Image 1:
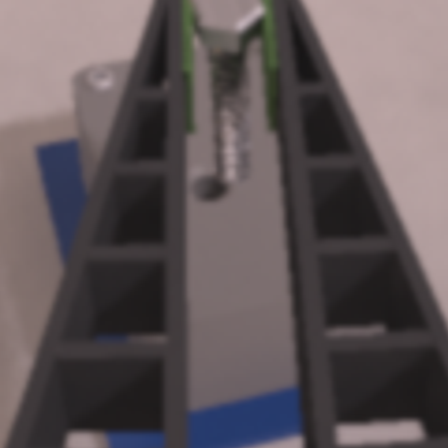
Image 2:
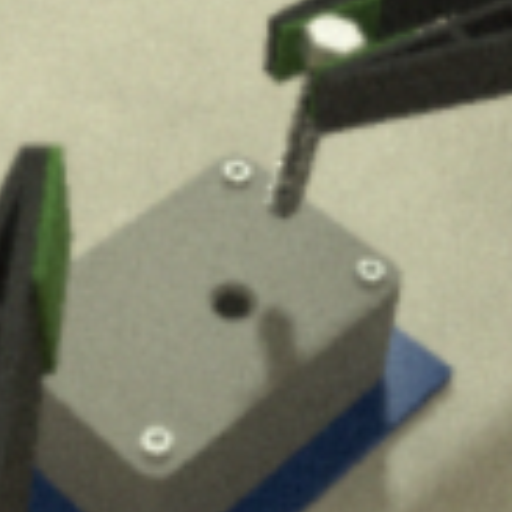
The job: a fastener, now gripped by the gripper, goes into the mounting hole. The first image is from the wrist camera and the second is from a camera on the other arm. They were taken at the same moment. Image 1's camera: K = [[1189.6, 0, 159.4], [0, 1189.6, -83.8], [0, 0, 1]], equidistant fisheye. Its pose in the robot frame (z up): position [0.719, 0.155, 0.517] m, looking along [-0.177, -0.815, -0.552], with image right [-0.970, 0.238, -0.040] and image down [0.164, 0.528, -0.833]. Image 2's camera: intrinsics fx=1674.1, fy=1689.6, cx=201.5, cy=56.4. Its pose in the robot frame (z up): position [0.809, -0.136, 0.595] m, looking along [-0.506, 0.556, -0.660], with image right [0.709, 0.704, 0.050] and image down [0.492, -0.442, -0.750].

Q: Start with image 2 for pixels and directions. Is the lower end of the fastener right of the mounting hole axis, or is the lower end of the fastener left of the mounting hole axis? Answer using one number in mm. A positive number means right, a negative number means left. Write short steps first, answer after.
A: Bottom at x=281, y=208, mounting hole at x=233, y=301
Gap along the axis ≈ 14.6 mm
Pushed straight in, it lands at x=275, y=264
Its miss has a component of 37.8 px right
Scale that way ≈ 5.51 px/mm
Offset = 37.8 / 5.51 = 6.9 mm
Answer: 6.9
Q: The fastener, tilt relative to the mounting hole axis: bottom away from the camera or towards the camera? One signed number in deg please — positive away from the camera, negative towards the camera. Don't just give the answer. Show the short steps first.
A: Bottom at x=281, y=208
30 mm back along its center line: x=321, y=78
If it were straight, that would be at x=296, y=83
The difference has a component of 8.8 px away from the camera
At about 4.03 px/mm, that's 8.8 / 4.03 = 2.2 mm
Its back end leans asin(2.2 / 30) = 4° that way, so its bottom points towards the camera
Answer: -4
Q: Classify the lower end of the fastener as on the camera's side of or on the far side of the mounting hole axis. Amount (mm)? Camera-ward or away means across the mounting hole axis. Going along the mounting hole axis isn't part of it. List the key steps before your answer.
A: Image 2: bottom at x=281, y=208, mounting hole at x=233, y=301
Image 1: bottom at x=232, y=171, mounting hole at x=208, y=183
Let g be the gap along the axis, d the offset away from image 2's camera, and s the offset to the right in image 2
s ≈ 6.9 mm
In image 2 it looks 16.9 mm out along the axis: 0.65 g + 0.76 d - 0.01 s = 16.9
In image 1 it looks 1.8 mm out along the axis: 0.69 g - 0.43 d - 0.58 s = 1.8
Solving: g = 14.6 mm, d = 9.9 mm
Answer: 9.9 mm to the far side
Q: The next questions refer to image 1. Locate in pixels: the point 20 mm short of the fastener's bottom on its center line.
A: x=230, y=92
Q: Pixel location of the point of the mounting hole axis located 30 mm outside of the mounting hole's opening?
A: x=205, y=52
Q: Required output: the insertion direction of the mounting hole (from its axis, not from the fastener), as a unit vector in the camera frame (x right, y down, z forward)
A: [0.04, 0.83, 0.55]
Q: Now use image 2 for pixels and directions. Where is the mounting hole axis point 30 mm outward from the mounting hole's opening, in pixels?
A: x=244, y=183
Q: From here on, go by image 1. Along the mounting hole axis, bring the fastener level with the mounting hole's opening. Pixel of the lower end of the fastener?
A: x=232, y=231
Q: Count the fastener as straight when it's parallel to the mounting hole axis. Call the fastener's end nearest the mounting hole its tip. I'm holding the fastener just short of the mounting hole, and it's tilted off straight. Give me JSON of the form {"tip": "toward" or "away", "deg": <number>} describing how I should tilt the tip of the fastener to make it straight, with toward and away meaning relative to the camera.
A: {"tip": "toward", "deg": 9}
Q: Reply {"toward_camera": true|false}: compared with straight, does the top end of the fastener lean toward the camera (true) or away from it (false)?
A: {"toward_camera": true}
